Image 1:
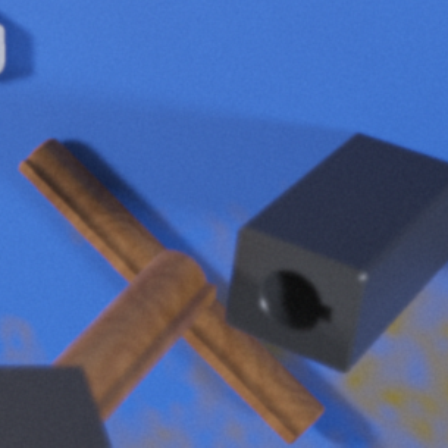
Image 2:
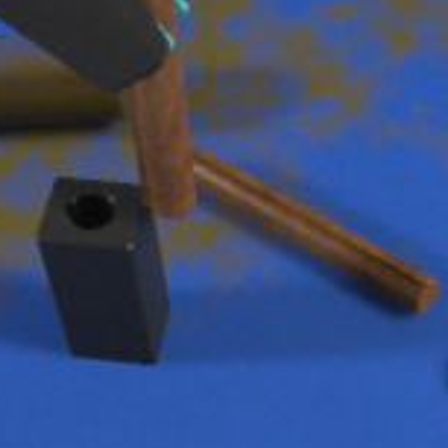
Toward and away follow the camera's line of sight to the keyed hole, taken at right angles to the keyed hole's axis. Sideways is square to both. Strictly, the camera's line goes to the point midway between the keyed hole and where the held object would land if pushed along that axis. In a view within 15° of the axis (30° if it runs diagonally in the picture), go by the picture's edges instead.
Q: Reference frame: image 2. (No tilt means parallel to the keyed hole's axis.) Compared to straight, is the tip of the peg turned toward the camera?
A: Yes
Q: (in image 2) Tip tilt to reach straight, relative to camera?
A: 7° away from the camera.
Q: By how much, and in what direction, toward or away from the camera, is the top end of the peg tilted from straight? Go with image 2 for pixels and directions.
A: 7° away from the camera
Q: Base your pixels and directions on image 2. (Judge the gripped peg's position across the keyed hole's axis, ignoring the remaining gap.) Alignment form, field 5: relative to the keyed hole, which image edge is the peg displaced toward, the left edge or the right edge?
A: Right edge
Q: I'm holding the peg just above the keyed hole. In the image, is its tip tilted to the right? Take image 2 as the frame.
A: No
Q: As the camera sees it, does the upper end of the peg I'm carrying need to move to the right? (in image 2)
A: No
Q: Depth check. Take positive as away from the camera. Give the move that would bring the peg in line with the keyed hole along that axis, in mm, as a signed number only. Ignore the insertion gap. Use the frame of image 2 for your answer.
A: +3.8
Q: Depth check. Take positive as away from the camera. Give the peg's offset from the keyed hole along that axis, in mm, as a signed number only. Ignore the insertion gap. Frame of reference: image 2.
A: -3.8
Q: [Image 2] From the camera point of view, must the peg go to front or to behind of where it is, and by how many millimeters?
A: To behind, 3.8 mm
